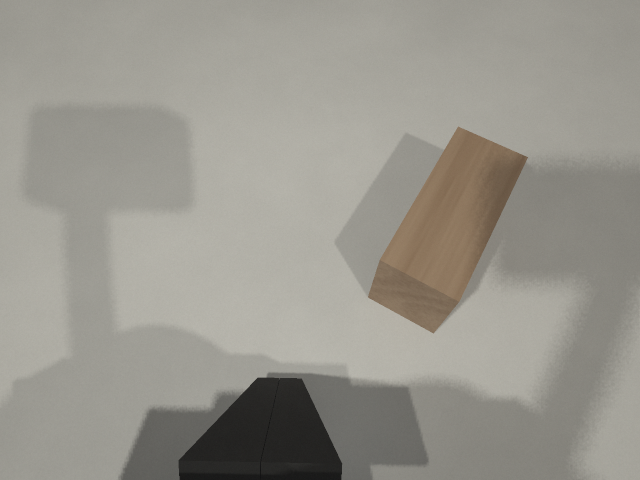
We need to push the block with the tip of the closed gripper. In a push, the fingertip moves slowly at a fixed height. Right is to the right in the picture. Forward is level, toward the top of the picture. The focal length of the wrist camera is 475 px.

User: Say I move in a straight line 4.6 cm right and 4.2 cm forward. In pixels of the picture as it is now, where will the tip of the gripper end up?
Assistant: (404, 272)

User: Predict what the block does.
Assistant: It slides along with almost no turn.

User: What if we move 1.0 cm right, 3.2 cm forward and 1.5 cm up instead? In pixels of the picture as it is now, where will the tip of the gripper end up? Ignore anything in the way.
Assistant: (309, 280)
